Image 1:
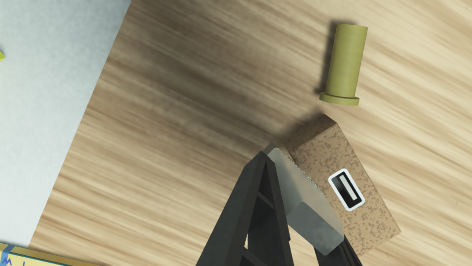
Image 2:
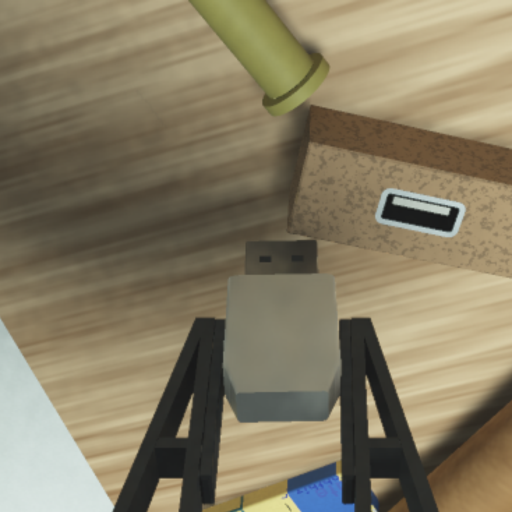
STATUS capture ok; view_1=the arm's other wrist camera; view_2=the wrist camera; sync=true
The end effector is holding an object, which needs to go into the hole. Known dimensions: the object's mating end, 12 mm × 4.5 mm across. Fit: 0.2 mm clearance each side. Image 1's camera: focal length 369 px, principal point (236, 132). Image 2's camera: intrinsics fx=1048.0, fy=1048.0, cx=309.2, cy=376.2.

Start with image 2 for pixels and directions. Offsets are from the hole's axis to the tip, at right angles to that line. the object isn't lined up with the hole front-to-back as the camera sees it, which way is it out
back, away from the camera
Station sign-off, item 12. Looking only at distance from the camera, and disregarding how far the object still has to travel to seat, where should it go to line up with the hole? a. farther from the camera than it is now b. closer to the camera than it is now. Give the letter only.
b
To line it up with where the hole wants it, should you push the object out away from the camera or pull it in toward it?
Pull in
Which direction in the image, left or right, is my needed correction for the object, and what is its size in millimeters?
Right, 23.4 mm
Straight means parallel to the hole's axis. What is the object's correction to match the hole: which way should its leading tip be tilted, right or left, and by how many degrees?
Right, 2.0 degrees
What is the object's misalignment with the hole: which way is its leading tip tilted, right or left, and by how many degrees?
Left, 2.0 degrees
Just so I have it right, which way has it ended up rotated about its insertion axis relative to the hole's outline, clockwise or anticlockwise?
Anticlockwise
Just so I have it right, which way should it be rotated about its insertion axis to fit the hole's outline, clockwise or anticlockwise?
Clockwise
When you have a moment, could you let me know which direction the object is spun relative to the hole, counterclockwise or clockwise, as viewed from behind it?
Counterclockwise
